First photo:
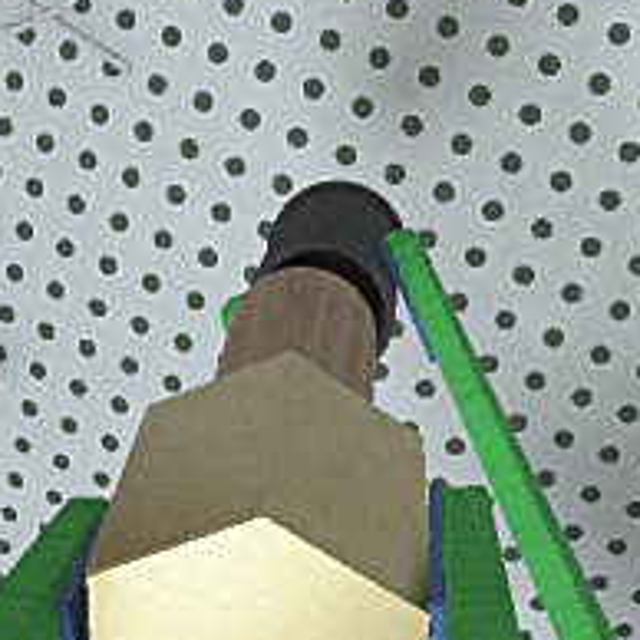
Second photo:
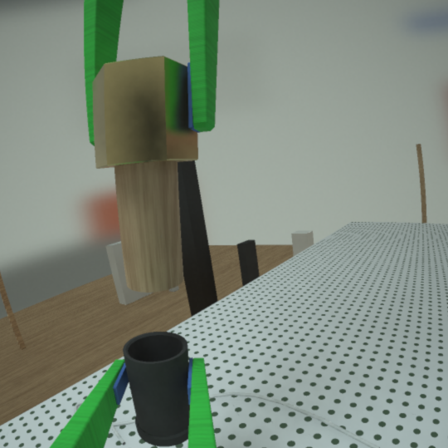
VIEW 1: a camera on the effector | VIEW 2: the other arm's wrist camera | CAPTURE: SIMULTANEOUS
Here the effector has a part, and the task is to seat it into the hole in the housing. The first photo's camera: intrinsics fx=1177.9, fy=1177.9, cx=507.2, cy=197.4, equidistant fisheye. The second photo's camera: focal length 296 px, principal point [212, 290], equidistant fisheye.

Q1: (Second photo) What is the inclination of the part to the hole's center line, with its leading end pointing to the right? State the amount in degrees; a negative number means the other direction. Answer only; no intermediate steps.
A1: 1.0
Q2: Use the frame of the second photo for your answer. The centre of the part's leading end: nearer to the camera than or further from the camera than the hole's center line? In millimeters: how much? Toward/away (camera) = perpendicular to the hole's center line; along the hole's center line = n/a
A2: further, 5.3 mm
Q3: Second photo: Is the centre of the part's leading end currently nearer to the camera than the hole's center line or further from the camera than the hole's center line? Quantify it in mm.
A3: further, 5.3 mm
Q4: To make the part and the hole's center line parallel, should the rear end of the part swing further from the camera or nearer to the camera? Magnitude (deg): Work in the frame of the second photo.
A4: further, 4.9 deg
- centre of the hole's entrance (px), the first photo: [319, 314]
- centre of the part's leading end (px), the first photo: [303, 335]
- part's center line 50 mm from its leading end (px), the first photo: [281, 479]
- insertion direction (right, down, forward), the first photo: [-0.06, -0.22, 0.97]
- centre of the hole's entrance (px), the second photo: [155, 346]
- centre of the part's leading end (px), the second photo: [155, 280]
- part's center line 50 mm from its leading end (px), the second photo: [146, 169]
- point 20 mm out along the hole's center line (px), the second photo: [150, 307]
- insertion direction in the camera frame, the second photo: [0.03, 0.95, 0.32]
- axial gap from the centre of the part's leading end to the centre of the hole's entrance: 30.8 mm
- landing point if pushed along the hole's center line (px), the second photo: [160, 340]
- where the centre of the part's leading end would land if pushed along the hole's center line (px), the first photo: [318, 285]
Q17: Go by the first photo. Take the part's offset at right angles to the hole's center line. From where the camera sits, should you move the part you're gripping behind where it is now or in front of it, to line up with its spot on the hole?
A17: Behind
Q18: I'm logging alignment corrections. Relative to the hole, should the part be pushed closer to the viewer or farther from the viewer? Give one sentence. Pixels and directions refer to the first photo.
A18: It should be pushed farther from the viewer.
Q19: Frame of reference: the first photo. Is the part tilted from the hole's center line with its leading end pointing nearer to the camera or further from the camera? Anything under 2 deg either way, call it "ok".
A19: nearer
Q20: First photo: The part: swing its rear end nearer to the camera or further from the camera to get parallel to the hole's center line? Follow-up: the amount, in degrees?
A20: nearer, 4.0 deg
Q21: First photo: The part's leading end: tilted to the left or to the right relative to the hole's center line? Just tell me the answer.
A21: left
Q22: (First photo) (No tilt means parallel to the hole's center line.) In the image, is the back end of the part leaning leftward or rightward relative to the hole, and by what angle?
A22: Rightward, 3.1°
